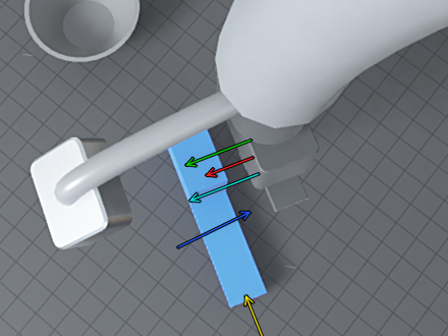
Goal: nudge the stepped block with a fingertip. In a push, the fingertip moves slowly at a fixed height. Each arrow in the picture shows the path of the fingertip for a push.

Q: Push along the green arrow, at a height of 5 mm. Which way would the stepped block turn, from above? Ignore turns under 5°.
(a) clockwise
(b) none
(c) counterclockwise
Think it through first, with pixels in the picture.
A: The push goes from [251, 140] to [186, 164].
In the picture, it goes mostly left.
The center of mass is at [203, 185].
The push's line passes above the center of mass.
Pushing left, above the center of mass, turns it counterclockwise.
Answer: c
